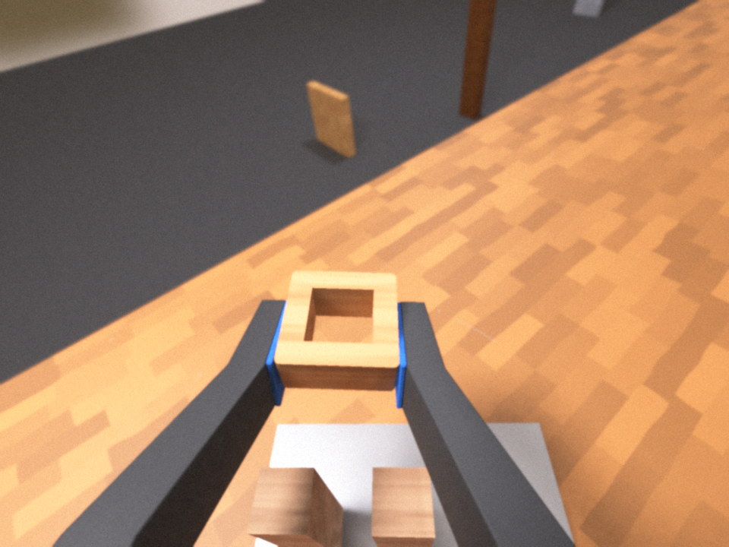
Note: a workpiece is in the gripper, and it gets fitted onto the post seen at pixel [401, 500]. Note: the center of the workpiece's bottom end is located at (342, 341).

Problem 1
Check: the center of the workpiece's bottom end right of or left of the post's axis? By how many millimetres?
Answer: 7.1 mm left
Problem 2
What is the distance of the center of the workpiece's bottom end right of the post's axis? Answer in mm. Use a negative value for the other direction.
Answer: -7.1
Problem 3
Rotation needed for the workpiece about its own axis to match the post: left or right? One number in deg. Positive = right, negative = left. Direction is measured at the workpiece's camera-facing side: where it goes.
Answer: 0
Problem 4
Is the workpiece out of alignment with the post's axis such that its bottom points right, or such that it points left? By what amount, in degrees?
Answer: 6° left
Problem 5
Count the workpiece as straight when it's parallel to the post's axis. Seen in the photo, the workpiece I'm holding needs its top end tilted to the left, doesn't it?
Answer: Yes
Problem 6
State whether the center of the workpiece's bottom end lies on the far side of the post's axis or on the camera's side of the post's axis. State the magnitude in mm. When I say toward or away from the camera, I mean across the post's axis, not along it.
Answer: 38.5 mm to the far side
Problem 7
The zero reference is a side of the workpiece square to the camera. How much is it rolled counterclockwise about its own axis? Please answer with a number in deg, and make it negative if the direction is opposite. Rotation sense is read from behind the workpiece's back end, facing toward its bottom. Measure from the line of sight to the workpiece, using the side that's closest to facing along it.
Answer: -7
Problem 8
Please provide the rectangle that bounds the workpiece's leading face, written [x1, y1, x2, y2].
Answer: [281, 299, 395, 392]
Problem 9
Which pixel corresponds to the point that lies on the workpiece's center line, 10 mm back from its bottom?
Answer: (341, 321)
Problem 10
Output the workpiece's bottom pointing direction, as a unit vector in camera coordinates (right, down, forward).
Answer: [-0.02, 0.67, 0.74]
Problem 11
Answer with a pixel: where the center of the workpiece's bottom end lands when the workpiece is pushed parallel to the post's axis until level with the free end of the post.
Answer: (352, 379)
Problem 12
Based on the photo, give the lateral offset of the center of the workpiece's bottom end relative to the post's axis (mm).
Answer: 39.2
